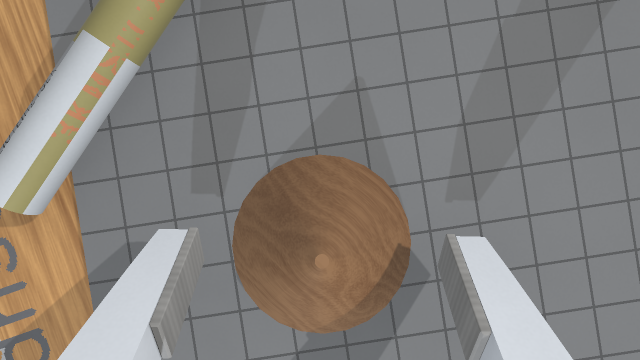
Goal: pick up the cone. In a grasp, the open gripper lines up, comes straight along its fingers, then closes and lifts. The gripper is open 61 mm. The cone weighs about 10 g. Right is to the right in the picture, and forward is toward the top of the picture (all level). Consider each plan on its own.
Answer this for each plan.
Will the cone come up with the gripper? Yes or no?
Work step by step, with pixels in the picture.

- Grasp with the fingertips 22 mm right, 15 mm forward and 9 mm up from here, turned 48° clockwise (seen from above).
Open fingertips: (331, 87) and (502, 285)
Their height above the table: 21 mm
Way in: clear.
Between the pads: nothing. They close 11 mm to the side of it.
Answer: No

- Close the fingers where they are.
Open fingertips: (201, 243) and (441, 249)
Their height above the table: 12 mm
Way in: clear.
The fingers overlap it by 12 mm from their tips.
They meet a corner or a slope.
That's too steep for friction to hold.
Answer: No
